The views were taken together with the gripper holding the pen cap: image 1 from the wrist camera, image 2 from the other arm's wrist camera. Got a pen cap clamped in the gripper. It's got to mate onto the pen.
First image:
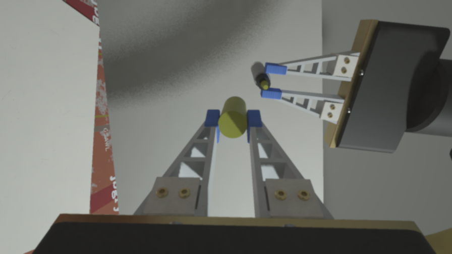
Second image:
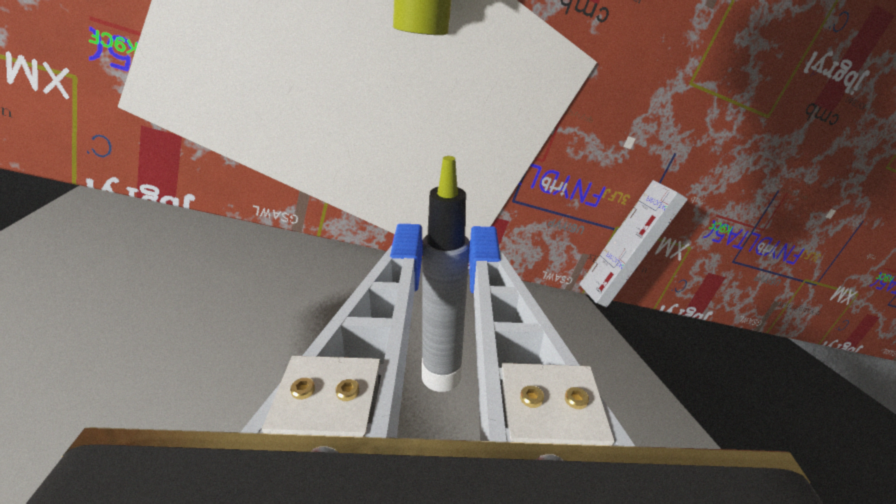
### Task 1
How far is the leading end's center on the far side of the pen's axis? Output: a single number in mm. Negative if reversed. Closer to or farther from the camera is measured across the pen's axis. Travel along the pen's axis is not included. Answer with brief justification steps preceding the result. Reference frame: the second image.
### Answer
The second image: leading end at (420, 30), pen at (449, 158)
The first image: leading end at (235, 107), pen at (265, 87)
Let g be the gap along the axis, d the offset away from the second image's camera, and s the offset to the right in the second image
s ≈ -8.6 mm
In the second image it looks 35.5 mm out along the axis: 0.93 g + 0.37 d + 0.01 s = 35.5
In the first image it looks -24.9 mm across the axis (right is positive): -0.87 d + 0.5 s = -24.9
Solving: g = 28.8 mm, d = 23.7 mm
Answer: 23.7
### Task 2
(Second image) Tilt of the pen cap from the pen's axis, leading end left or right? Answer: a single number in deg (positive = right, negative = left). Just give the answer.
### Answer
-5
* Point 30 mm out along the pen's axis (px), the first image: (270, 98)
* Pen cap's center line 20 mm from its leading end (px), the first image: (233, 115)
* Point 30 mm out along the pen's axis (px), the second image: (453, 40)
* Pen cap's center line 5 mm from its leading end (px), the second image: (421, 11)
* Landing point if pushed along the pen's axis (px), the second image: (420, 129)
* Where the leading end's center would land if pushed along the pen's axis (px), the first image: (235, 95)
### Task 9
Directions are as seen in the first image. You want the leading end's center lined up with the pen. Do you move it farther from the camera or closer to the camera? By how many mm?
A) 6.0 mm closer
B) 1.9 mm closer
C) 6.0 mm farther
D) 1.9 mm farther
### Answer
B
